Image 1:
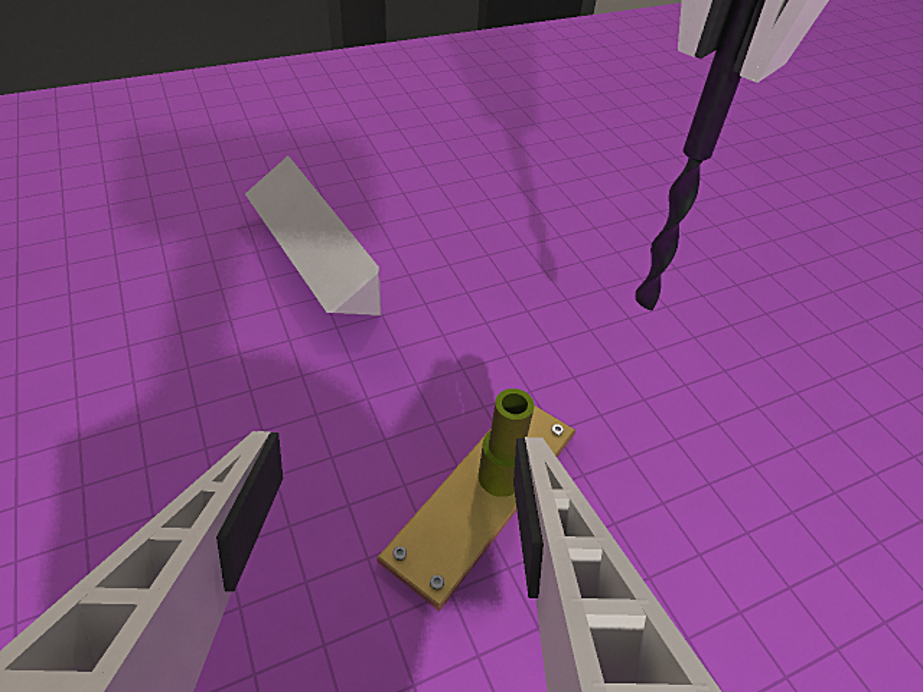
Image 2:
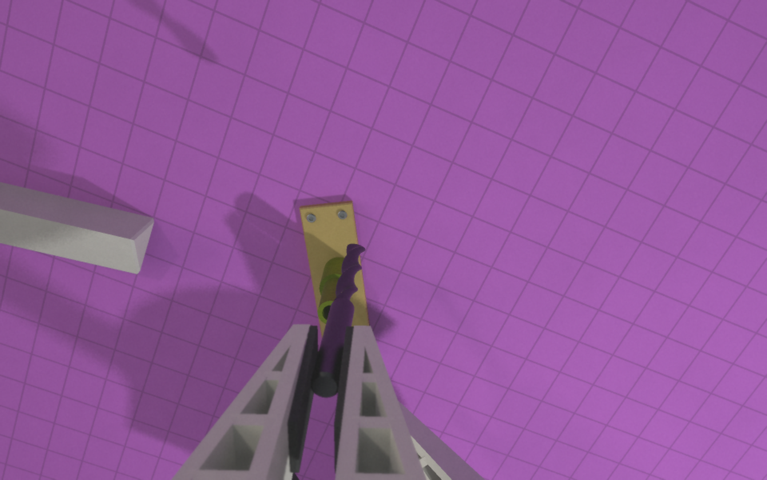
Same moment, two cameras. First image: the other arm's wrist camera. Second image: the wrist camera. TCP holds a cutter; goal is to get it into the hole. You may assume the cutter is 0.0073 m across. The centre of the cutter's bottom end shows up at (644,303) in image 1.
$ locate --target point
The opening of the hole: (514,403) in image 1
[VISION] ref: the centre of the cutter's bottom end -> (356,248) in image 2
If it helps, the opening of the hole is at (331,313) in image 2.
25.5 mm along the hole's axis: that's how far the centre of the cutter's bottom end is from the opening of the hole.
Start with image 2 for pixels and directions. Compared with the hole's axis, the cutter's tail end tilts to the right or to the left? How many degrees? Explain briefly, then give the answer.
Leading end at (356,248)
50 mm back along its center line: (343,305)
If it were straight, that would be at (347,309)
The difference has a component of 4.6 px to the left
At about 3.24 px/mm, that's 4.6 / 3.24 = 1.4 mm
Its tail end leans asin(1.4 / 50) = 2° that way, so its leading end points to the right
Final answer: Left, 2 degrees
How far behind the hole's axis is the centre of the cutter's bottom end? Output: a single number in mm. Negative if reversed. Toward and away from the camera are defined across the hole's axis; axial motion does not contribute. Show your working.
Image 2: leading end at (356,248), hole at (331,313)
Image 1: leading end at (644,303), hole at (514,403)
Let g be the gap along the axis, d the offset away from image 2's camera, and s the offset to the right in image 2
s ≈ 5.5 mm
In image 2 it looks -26.3 mm out along the axis: 0.49 g + 0.87 d - 0.02 s = -26.3
In image 1 it looks 38.8 mm out along the axis: 0.61 g - 0.59 d - 0.53 s = 38.8
Solving: g = 25.4 mm, d = -44.4 mm
Final answer: -44.4
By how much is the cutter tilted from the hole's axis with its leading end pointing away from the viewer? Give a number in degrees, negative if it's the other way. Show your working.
If it were straight, the cutter would be seen about 23° from end-on
It's seen about 21° from end-on
Its tail end leans 23 - 21 = 2° toward the viewer, so its leading end points away from the viewer
Final answer: +2
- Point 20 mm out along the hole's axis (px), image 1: (522,363)
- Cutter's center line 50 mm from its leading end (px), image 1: (694,160)
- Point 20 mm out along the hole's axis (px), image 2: (326,336)
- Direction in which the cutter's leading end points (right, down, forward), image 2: [0.04, -0.34, 0.94]
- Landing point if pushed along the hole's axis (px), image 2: (359,225)
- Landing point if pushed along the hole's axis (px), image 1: (624,356)
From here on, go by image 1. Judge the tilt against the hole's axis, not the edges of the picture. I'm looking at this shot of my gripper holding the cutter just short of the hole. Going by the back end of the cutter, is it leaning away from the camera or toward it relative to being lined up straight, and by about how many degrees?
Away from the camera, 2°
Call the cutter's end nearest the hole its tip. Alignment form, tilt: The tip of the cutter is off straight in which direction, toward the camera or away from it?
The tip is off straight by 2° toward the camera.
